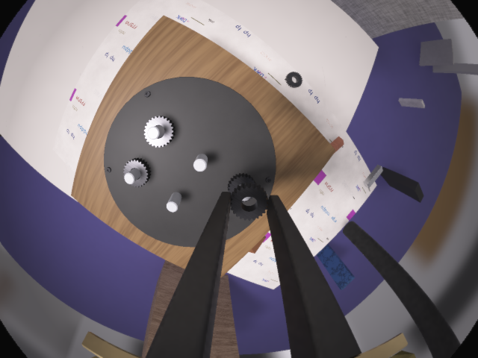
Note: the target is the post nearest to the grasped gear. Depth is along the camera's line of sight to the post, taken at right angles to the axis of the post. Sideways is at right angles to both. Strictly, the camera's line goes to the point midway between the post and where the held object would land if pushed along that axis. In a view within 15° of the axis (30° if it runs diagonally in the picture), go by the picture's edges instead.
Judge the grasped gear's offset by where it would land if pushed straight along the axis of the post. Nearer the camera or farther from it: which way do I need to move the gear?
Farther from it.

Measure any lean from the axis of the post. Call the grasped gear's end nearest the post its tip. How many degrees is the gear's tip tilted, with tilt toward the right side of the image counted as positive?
9°

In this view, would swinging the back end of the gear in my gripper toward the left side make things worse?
Yes
